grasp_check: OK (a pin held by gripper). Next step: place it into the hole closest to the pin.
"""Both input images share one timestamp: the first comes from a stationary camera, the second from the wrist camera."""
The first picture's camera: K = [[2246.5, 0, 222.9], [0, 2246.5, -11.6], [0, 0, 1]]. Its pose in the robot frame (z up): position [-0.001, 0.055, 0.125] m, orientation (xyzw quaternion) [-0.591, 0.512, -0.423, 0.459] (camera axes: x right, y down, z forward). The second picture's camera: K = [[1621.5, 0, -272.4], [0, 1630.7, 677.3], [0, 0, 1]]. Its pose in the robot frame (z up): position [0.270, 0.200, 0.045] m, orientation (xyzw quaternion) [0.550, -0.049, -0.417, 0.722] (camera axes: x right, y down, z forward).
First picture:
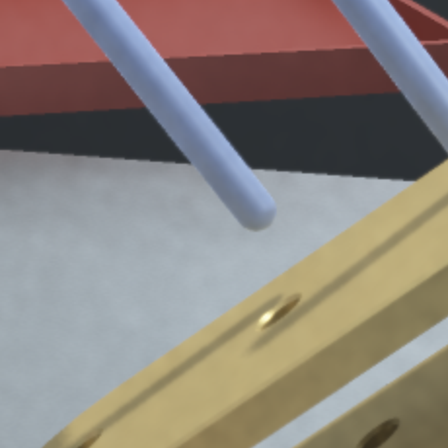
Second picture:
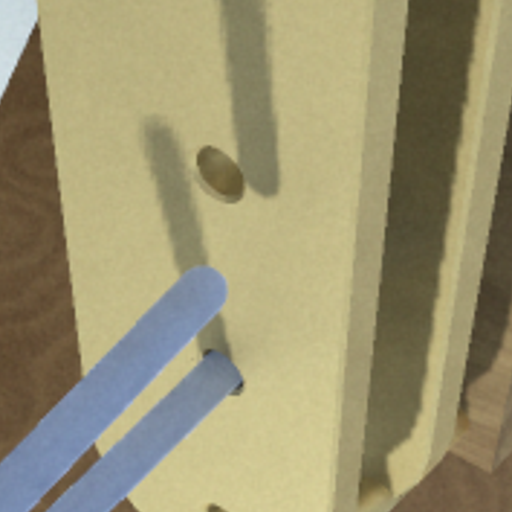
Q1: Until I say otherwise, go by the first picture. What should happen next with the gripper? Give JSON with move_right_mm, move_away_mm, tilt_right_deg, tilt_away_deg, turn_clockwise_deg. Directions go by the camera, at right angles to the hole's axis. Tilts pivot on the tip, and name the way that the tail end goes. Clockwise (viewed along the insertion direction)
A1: {"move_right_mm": -4.3, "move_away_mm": -4.1, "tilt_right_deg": 1, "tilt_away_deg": -4, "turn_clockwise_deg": 0}
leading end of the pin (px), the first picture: (268, 226)
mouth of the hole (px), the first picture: (278, 311)
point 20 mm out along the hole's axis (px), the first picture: (152, 149)
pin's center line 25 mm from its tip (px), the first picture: (110, 26)
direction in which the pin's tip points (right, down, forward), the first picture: [0.62, 0.78, 0.04]
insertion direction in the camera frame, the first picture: [0.60, 0.79, 0.10]
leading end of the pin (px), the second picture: (216, 276)
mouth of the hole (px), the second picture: (216, 174)
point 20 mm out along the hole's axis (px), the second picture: (49, 332)
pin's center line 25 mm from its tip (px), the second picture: (17, 483)
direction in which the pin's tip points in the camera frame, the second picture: [0.68, -0.69, 0.23]
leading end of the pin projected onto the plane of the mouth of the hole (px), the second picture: (268, 226)
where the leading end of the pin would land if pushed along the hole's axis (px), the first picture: (307, 276)
